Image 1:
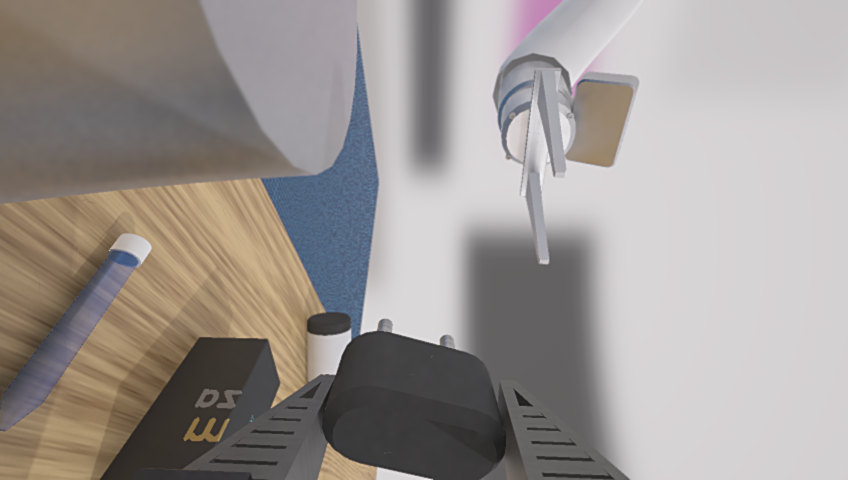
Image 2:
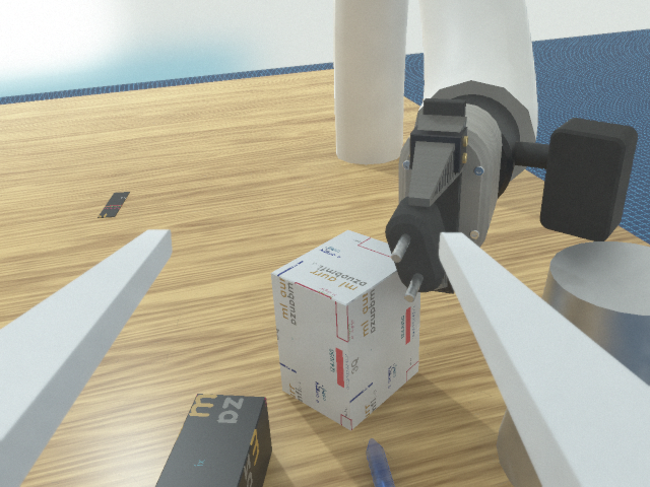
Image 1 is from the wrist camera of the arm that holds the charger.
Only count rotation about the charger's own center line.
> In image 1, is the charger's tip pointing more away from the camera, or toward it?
Away
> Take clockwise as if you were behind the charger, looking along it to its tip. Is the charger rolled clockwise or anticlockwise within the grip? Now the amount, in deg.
Clockwise, 16.7°
